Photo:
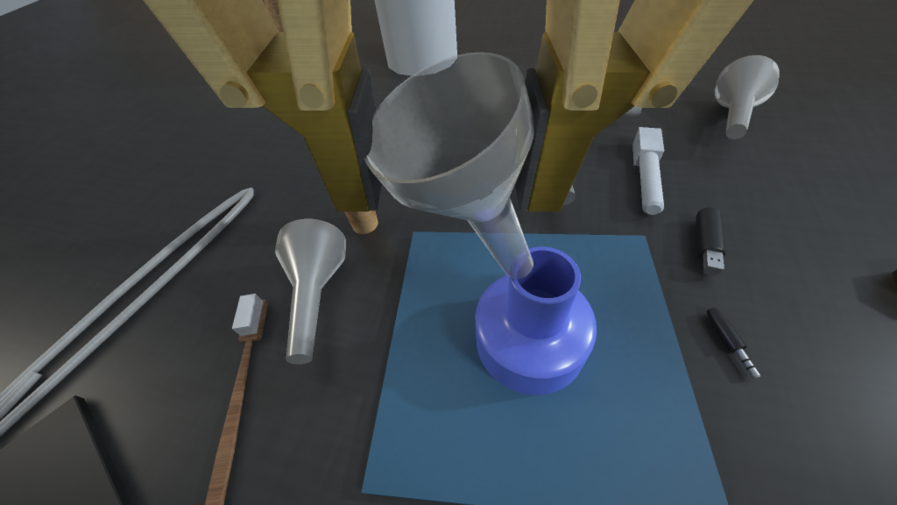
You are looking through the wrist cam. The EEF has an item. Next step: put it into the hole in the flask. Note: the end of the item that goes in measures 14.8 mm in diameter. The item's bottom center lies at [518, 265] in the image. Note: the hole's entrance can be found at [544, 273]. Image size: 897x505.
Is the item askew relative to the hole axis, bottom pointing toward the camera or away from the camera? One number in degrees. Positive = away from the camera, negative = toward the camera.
11
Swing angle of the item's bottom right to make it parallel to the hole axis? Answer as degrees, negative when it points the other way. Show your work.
Bottom at [518, 265]
50 mm back along its center line: [475, 185]
If it were straight, that would be at [530, 161]
The difference has a component of 48.6 px left
At about 3.56 px/mm, that's 48.6 / 3.56 = 13.7 mm
Its rear end leans asin(13.7 / 50) = 16° that way, so its bottom points right
Answer: -16
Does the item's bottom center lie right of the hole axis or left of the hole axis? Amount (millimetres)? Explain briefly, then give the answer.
Bottom at [518, 265], hole at [544, 273]
Gap along the axis ≈ 2.1 mm
Pushed straight in, it lands at [517, 268]
Its miss has a component of 27.6 px left
Scale that way ≈ 2.63 px/mm
Offset = 27.6 / 2.63 = 10.5 mm
Answer: 10.5 mm left
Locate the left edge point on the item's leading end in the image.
[503, 264]
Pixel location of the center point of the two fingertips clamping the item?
[448, 187]
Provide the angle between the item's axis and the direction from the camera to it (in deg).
30
